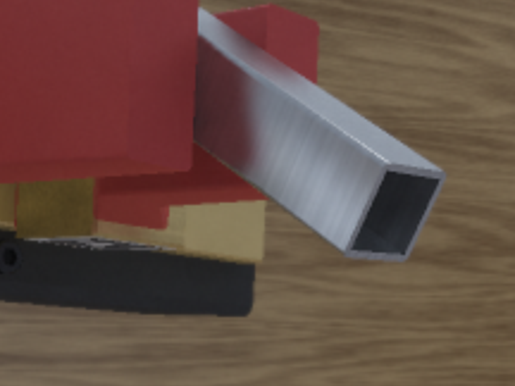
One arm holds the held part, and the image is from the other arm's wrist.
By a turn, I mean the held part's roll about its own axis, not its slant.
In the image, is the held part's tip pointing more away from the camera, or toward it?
Toward
